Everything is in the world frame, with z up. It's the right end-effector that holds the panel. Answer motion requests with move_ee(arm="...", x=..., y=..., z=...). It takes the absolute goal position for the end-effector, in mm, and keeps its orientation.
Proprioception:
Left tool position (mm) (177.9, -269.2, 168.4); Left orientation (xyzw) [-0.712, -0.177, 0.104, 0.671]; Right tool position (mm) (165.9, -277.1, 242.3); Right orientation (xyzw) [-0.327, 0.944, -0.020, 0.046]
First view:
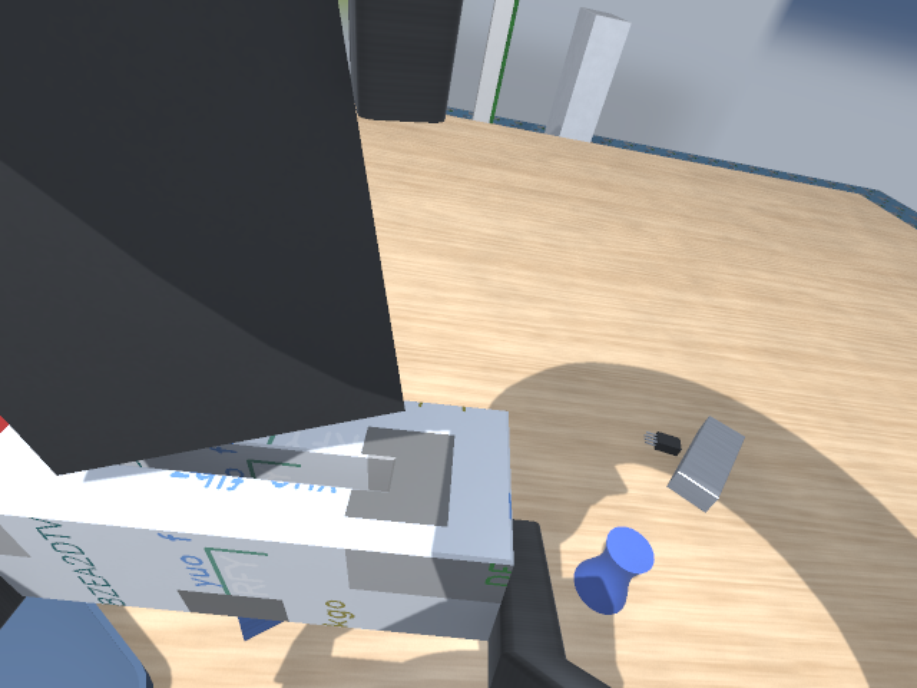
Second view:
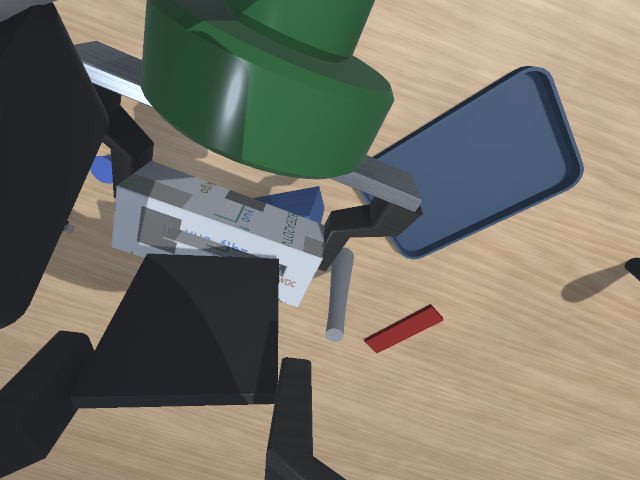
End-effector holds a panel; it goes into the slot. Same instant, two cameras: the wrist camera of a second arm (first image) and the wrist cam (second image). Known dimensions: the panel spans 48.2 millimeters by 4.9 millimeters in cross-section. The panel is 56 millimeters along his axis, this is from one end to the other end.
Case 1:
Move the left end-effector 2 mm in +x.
move_ee(arm="left", x=179.9, y=-269.2, z=168.4)
